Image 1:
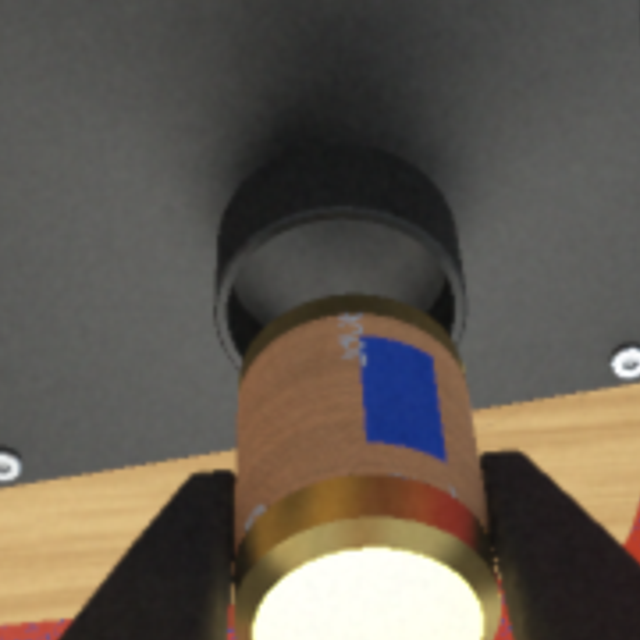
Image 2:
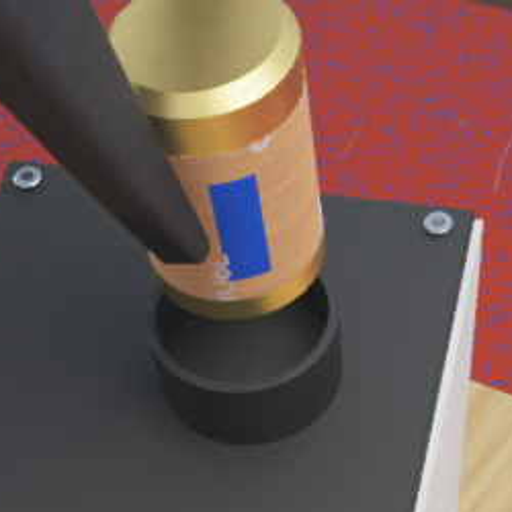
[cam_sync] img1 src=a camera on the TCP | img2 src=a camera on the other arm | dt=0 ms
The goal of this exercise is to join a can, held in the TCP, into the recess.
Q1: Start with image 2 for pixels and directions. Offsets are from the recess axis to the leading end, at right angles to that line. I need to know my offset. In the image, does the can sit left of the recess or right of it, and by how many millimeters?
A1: Right of it, 1.0 mm

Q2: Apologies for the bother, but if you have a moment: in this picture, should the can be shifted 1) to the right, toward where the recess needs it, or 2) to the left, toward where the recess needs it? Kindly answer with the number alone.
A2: 2

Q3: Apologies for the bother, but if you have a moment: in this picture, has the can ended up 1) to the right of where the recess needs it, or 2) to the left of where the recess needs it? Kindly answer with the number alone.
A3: 1
